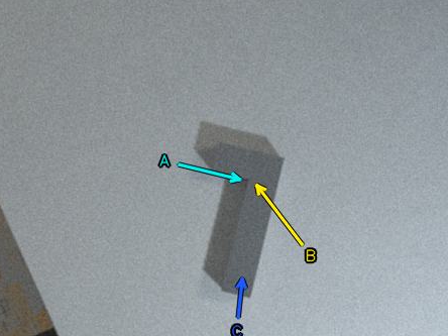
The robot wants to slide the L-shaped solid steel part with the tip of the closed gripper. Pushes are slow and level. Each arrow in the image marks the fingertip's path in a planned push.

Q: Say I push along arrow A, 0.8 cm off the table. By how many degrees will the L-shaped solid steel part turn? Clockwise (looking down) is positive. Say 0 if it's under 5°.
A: 19
